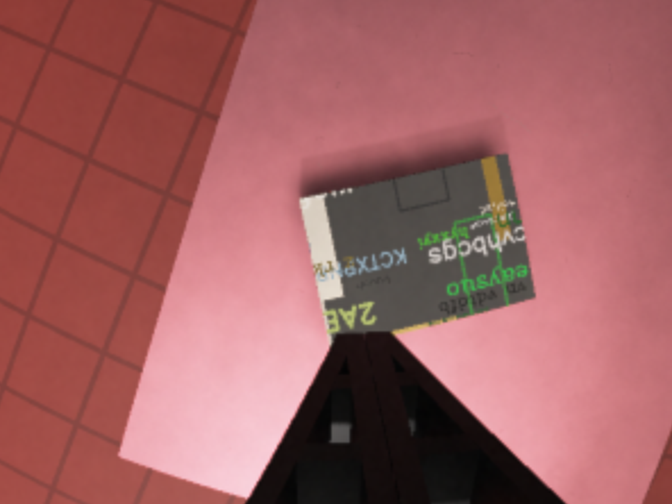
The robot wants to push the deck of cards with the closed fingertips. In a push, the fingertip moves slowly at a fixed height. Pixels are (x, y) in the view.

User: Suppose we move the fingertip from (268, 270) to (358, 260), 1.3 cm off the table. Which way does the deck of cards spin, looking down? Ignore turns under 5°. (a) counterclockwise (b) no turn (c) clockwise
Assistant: b
